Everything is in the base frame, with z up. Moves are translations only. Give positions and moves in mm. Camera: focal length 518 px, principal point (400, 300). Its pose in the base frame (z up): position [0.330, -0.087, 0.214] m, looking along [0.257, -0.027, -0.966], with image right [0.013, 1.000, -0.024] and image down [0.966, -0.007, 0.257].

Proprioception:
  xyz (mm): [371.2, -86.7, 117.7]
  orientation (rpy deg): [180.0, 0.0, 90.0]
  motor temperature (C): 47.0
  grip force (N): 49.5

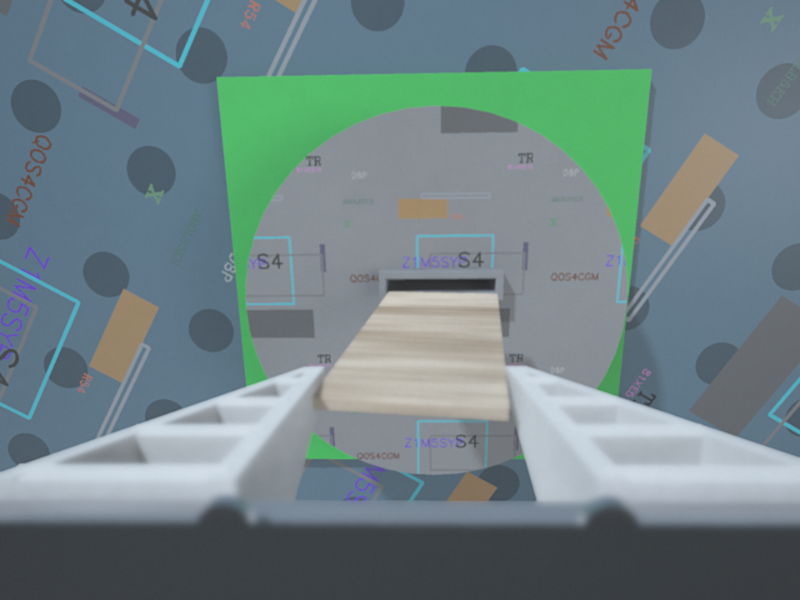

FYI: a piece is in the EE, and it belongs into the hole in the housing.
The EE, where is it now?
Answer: [371.2, -86.7, 117.7]
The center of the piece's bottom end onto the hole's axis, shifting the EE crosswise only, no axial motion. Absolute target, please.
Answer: [370.1, -86.6, 117.7]
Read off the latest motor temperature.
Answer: 47.0 C
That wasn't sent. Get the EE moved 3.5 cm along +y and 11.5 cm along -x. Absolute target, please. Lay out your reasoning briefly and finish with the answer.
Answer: Now at [371.2, -86.7, 117.7]
Move by [-115.0, 35.0, 0.0]
x: 371.2 - 115.0 = 256.2
y: -86.7 + 35.0 = -51.7
z: 117.7 + 0.0 = 117.7
Final answer: [256.2, -51.7, 117.7]
